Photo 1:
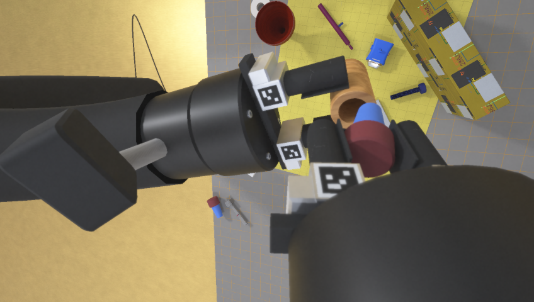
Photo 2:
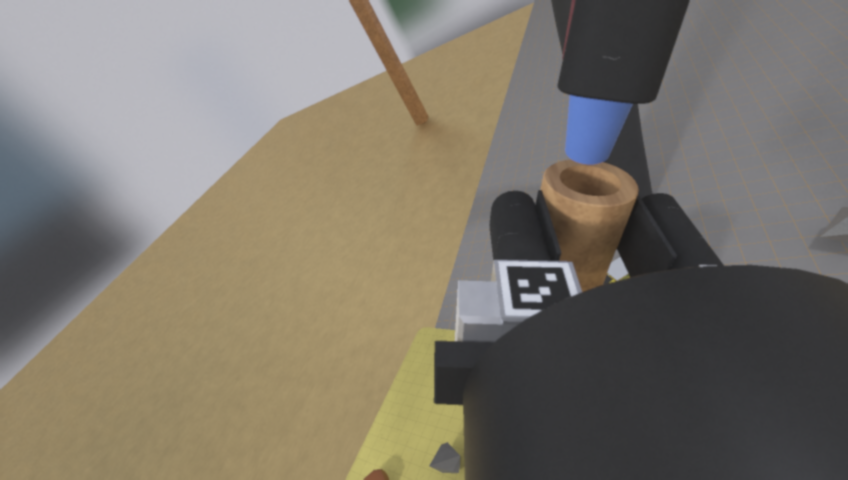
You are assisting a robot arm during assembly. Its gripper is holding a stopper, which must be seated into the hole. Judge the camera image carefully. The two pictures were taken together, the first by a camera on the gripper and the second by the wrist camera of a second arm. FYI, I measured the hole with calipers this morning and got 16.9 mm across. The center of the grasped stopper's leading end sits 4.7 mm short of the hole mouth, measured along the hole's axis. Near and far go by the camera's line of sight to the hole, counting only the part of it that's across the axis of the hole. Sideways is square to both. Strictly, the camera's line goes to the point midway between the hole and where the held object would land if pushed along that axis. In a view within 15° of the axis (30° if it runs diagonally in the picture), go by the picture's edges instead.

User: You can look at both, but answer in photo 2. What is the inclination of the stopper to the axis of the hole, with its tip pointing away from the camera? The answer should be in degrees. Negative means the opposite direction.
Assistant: 9

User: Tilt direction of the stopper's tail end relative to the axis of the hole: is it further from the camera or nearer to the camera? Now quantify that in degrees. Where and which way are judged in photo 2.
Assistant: nearer, 9°

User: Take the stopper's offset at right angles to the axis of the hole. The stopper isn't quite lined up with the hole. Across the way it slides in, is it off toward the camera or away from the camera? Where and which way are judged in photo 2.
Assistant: away

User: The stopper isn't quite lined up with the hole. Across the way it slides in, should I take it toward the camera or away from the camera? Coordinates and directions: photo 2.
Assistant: toward

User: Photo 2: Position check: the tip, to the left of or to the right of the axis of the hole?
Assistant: left

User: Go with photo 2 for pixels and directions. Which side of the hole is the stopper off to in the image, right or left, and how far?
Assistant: Left, 2.9 mm

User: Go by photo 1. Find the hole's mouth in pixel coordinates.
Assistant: (353, 111)

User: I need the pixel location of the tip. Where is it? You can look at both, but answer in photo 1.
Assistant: (369, 112)

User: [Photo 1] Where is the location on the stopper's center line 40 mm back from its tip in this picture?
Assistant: (365, 157)

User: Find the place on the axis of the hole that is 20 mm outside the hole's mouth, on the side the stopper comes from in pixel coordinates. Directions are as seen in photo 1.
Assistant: (356, 130)

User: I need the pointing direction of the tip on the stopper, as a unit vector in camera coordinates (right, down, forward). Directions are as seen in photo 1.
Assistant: [0.34, -0.60, 0.72]

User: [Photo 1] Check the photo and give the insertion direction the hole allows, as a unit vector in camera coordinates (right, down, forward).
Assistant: [0.18, -0.63, 0.75]

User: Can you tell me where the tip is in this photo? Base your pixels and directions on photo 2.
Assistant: (587, 151)

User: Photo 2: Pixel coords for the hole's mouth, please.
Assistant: (589, 180)

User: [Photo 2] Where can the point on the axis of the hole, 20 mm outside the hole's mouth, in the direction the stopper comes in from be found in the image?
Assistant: (609, 112)

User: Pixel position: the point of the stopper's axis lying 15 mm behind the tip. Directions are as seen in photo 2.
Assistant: (599, 105)

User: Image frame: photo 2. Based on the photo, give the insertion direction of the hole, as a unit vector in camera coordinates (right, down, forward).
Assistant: [0.01, 0.77, 0.64]

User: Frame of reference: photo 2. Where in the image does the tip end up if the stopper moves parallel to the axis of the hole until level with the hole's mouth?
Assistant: (583, 165)

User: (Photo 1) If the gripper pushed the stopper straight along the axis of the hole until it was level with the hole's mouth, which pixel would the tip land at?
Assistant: (368, 108)

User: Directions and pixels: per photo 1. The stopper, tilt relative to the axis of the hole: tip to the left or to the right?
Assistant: right
